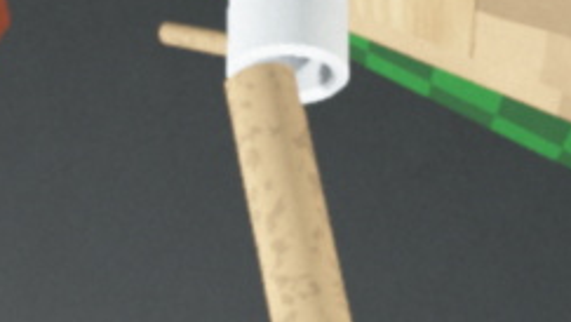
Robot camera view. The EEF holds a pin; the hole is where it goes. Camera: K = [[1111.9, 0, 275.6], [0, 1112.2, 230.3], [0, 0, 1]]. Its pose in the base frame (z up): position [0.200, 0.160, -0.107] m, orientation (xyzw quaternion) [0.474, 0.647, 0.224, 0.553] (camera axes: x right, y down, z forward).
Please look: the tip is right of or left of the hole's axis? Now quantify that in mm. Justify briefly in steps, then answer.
Tip at (260, 79), hole at (287, 77)
Gap along the axis ≈ 1.3 mm
Pushed straight in, it lands at (260, 68)
Its miss has a component of 27.1 px left
Scale that way ≈ 9.22 px/mm
Offset = 27.1 / 9.22 = 2.9 mm
=> 2.9 mm left
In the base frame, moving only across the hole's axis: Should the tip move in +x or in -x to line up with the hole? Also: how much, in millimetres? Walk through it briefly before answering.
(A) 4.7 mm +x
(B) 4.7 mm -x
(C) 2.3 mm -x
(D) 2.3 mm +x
Move right ≈ 2.9 mm, along [0.07, 0.87, -0.49]
Move away from the camera ≈ 2.1 mm, along [1.00, -0.08, 0.01]
x: 2.9 × 0.07 + 2.1 × 1.0 = 2.3 mm
=> D
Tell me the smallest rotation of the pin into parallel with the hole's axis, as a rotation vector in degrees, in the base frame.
[12, 0, 0]
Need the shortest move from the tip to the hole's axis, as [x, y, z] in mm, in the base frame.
[2.3, 2.4, -1.4]
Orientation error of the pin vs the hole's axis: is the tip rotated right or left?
Left
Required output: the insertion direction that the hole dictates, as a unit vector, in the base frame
[-0.03, -0.49, -0.87]
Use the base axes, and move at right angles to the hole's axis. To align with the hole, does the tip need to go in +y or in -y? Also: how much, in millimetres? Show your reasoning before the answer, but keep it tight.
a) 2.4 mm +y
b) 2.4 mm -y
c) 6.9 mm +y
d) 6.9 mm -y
Move right ≈ 2.9 mm, along [0.07, 0.87, -0.49]
Move away from the camera ≈ 2.1 mm, along [1.00, -0.08, 0.01]
y: 2.9 × 0.87 + 2.1 × -0.08 = 2.4 mm
=> a
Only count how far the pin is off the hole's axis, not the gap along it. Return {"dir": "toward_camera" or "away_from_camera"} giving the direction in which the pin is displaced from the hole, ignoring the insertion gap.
{"dir": "toward_camera"}
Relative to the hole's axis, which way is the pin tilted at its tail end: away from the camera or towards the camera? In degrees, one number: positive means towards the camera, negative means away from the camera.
1
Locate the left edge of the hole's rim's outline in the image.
(243, 77)
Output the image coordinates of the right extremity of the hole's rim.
(331, 78)
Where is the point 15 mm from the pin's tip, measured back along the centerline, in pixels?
(287, 207)
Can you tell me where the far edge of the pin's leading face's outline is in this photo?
(260, 95)
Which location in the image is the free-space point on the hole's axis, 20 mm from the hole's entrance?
(285, 251)
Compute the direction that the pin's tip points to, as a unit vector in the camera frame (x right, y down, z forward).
[-0.19, -0.92, 0.34]
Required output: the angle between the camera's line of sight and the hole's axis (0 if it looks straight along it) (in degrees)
63
